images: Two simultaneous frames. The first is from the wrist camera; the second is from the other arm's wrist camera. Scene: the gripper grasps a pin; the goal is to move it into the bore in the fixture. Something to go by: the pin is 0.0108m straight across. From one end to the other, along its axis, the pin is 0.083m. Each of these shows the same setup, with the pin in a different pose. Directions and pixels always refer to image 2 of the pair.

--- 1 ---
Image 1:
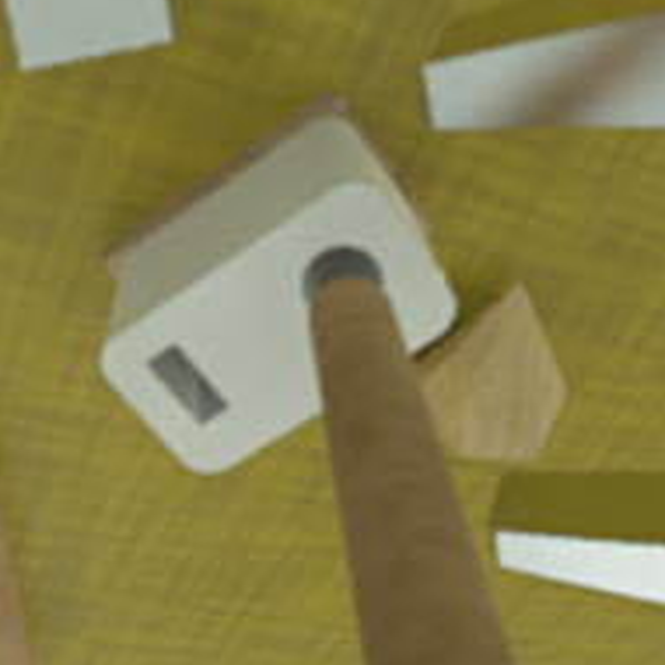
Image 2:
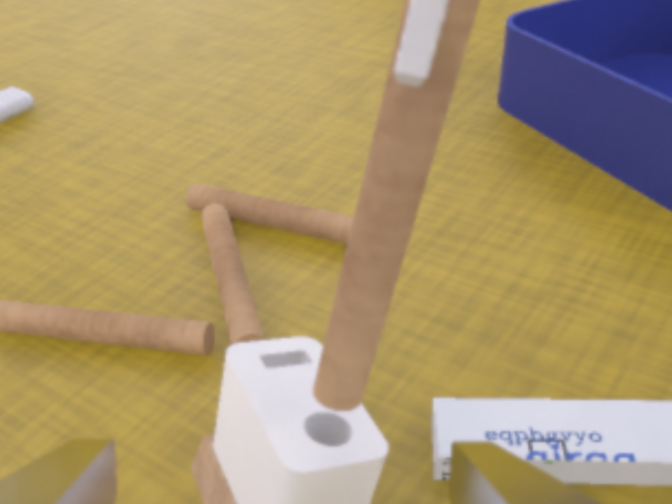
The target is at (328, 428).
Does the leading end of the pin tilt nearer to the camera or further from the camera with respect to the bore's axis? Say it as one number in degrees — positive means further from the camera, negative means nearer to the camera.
0.0

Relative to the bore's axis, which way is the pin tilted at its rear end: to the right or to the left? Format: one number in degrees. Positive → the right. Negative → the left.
0.0

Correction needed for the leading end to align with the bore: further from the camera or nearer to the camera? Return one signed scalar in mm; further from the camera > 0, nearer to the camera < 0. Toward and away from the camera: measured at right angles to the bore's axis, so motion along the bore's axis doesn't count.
0

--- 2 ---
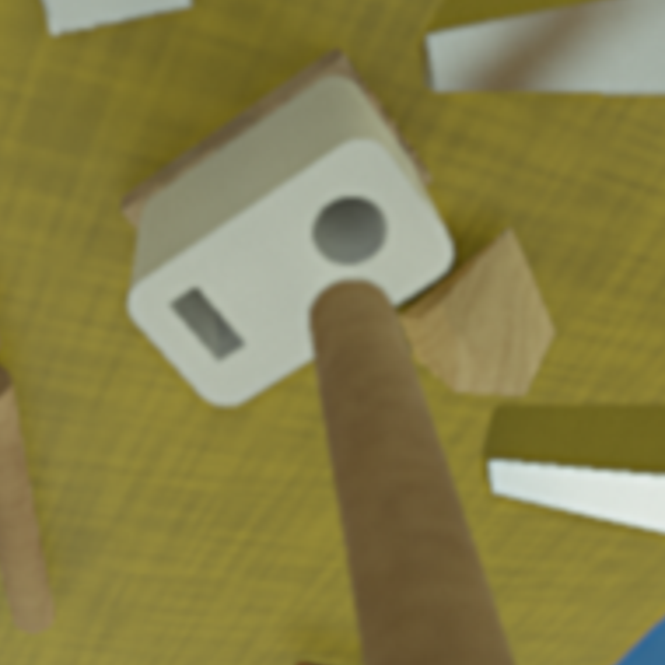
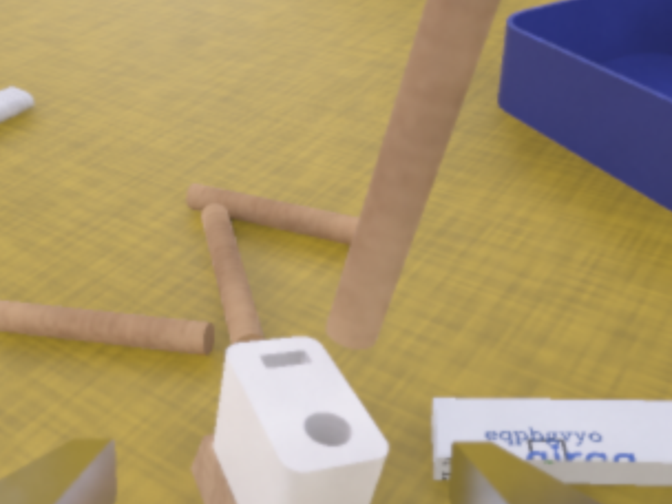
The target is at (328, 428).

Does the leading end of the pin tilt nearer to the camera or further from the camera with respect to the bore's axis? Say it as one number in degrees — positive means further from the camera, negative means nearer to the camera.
-0.7

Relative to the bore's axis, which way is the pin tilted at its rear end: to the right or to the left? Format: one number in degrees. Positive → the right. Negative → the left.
+3.2

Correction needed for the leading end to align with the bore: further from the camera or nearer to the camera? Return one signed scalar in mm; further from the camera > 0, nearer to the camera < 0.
-3

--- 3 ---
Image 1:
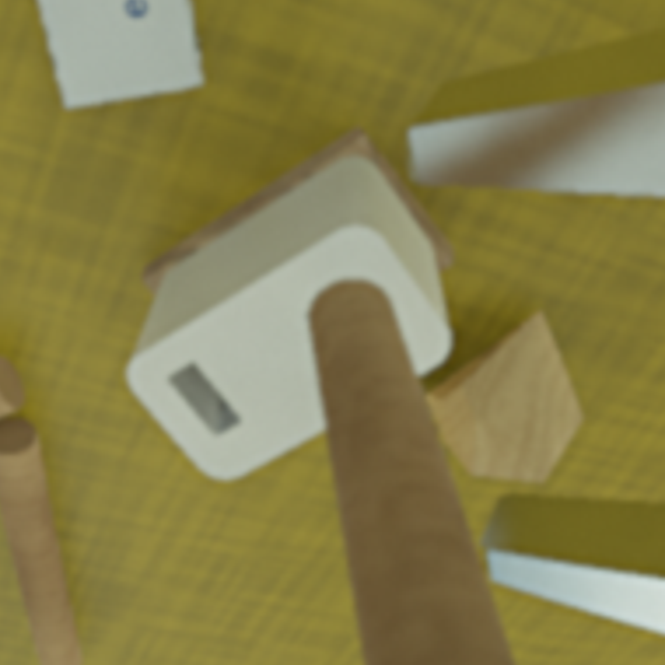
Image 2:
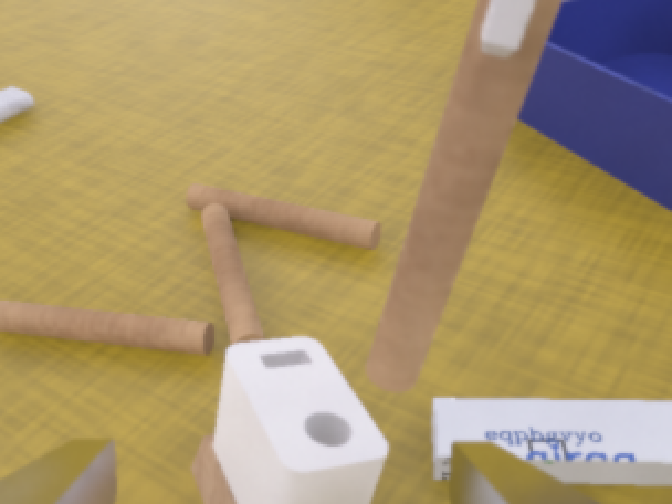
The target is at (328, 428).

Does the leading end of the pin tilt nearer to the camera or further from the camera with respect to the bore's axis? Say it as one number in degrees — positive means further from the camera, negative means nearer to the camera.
+6.1

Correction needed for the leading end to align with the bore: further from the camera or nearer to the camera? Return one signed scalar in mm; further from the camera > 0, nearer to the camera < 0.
0
